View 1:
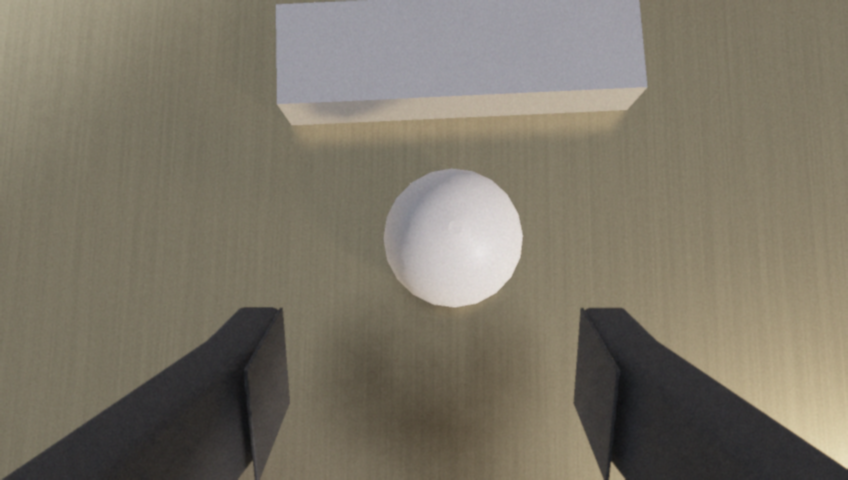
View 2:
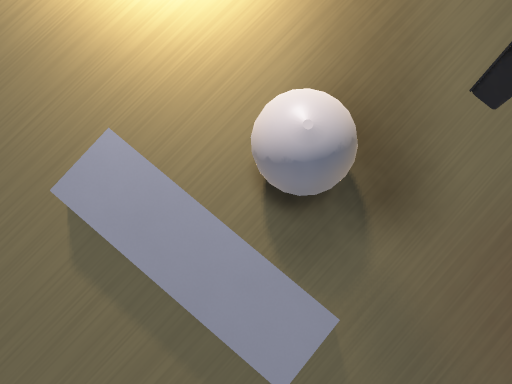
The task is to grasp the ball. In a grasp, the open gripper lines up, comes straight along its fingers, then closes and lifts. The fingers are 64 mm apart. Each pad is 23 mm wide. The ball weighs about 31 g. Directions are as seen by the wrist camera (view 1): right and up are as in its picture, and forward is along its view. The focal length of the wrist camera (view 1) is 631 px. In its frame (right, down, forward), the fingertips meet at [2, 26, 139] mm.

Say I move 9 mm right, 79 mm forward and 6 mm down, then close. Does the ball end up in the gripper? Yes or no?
No

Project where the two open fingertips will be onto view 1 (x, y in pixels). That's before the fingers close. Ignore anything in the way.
[362, 330] and [547, 330]

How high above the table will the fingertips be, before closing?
14 mm
